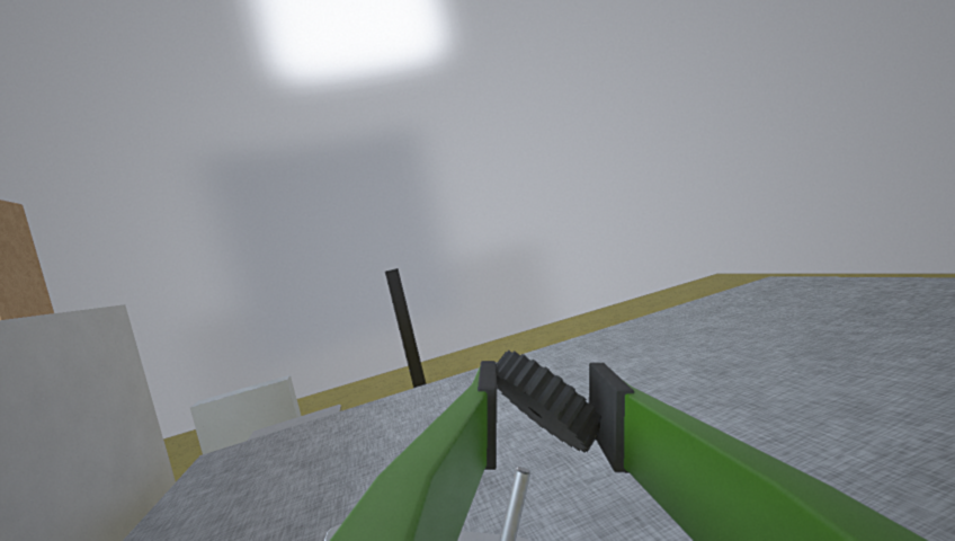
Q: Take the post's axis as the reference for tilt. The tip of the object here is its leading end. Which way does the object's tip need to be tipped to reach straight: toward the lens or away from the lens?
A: Away from the lens, by 20°.
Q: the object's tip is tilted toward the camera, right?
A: yes
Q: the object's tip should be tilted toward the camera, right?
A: no
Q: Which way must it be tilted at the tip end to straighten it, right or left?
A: right
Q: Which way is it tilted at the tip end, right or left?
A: left
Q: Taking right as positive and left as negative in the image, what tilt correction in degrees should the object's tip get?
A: 22°
